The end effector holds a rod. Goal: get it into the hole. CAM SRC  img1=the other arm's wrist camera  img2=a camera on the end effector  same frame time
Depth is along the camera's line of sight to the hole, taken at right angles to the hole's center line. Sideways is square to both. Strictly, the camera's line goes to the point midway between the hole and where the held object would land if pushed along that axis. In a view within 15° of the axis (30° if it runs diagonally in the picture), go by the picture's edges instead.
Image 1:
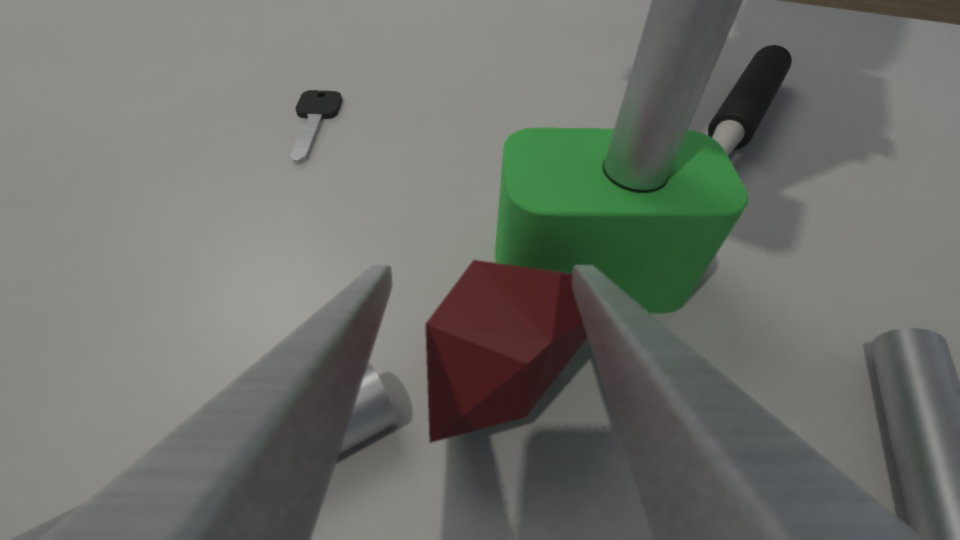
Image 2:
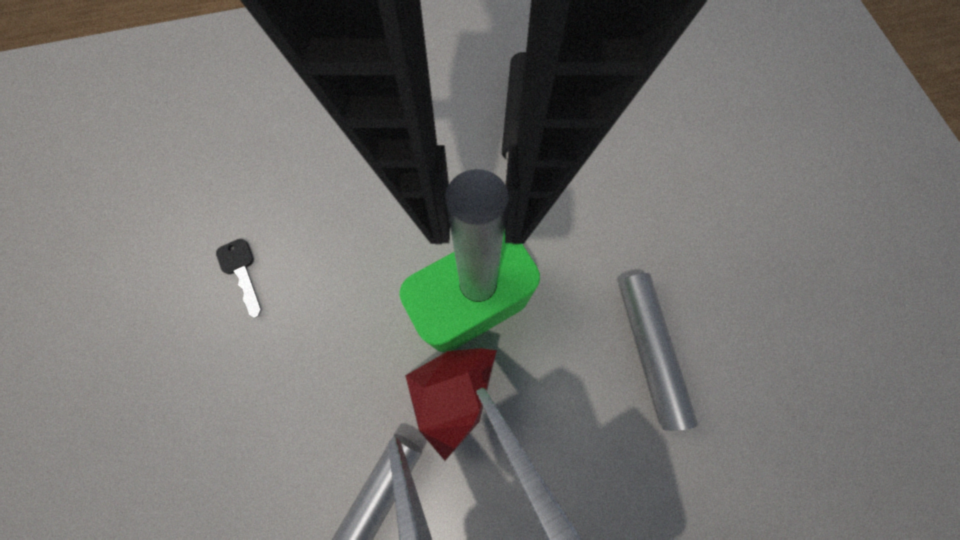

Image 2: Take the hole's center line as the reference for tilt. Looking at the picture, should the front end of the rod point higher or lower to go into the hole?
higher

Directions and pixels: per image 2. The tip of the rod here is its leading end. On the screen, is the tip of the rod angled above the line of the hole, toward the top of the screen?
No

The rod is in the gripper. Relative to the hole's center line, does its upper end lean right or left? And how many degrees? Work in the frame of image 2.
0°

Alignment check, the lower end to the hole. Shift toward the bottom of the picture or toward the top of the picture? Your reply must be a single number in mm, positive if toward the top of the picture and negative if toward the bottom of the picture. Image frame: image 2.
0.2
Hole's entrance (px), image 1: (635, 170)
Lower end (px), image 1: (635, 169)
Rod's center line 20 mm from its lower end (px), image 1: (658, 105)
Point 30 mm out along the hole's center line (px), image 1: (670, 71)
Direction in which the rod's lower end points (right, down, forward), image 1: [-0.05, 0.66, 0.75]
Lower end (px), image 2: (478, 283)
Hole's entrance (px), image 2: (478, 283)
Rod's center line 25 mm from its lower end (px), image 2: (477, 266)
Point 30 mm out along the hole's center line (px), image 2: (478, 265)
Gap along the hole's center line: 0.6 mm
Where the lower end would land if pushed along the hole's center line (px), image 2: (478, 283)
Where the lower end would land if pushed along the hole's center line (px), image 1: (634, 170)
